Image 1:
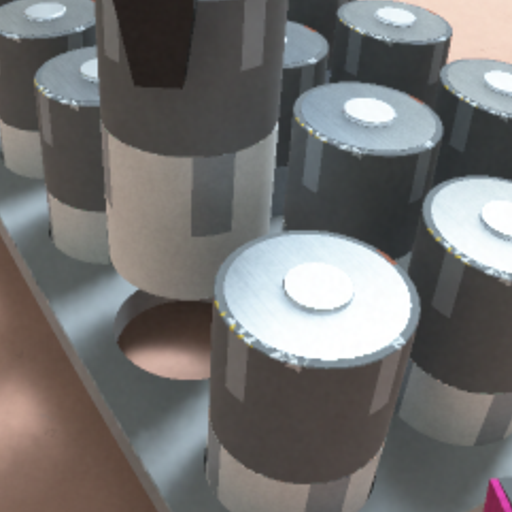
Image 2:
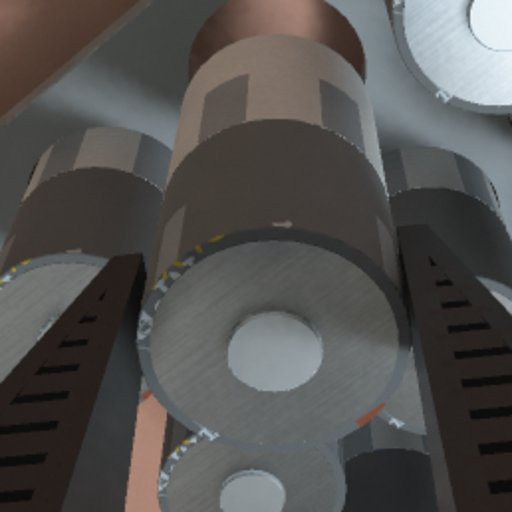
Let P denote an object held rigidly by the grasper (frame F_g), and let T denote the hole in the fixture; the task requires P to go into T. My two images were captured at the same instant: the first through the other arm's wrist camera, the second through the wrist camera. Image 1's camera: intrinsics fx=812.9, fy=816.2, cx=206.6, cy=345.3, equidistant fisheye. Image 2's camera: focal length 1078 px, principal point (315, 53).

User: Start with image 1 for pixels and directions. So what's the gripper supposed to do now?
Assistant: It's lined up and straight, so guide it straight in.

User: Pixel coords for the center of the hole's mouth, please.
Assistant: (188, 324)

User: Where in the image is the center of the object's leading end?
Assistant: (188, 248)

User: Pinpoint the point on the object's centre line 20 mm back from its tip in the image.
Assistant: (189, 167)

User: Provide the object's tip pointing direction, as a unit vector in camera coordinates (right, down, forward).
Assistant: [-0.02, 0.70, 0.71]

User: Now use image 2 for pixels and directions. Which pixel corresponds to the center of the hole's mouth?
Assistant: (277, 72)

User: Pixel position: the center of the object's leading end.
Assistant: (277, 122)

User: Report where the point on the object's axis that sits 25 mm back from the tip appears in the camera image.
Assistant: (276, 195)

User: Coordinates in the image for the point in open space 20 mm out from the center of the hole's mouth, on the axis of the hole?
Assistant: (277, 118)

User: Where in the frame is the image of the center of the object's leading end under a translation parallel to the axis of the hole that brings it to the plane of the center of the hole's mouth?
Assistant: (276, 71)

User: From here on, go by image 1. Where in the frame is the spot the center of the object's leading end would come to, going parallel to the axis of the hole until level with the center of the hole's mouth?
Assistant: (187, 324)
